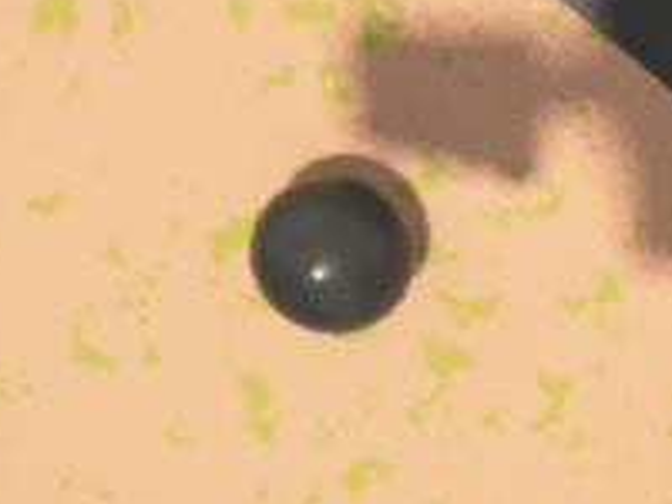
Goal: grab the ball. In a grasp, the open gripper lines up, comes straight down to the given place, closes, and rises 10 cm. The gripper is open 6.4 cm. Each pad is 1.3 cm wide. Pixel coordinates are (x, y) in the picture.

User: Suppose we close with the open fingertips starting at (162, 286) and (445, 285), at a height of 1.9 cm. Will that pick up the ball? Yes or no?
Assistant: Yes
